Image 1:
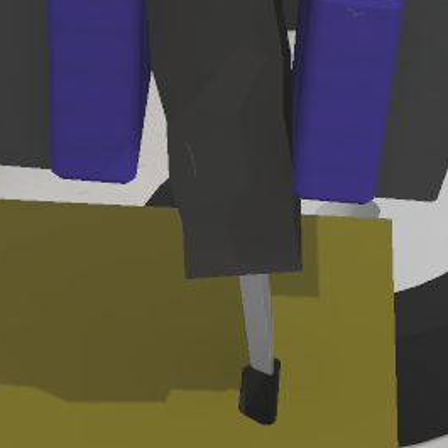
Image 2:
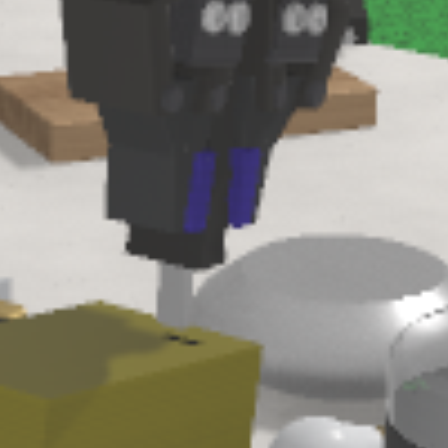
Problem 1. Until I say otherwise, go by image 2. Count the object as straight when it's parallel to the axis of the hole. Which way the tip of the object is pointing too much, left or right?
It points too much to the right.
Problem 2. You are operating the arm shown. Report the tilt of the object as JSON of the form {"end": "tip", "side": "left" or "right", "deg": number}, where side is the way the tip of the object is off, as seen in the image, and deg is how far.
{"end": "tip", "side": "right", "deg": 3}
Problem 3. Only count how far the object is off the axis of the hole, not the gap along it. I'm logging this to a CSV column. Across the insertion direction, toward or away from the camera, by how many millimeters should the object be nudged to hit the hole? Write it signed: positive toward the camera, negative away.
1.5
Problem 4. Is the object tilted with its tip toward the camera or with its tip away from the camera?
It's tilted 6° with its tip away from the camera.
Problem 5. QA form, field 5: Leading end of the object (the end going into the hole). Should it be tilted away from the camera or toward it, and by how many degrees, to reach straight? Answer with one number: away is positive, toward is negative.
-6°
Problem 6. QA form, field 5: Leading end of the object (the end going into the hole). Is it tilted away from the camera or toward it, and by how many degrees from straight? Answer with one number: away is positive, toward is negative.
6°
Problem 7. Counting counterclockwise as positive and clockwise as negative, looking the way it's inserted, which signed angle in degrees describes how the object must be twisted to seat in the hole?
-3°
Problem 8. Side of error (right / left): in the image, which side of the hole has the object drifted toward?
Left
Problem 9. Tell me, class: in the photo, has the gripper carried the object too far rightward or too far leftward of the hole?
It has carried it too far leftward.
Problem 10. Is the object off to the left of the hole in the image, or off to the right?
It's off to the left.
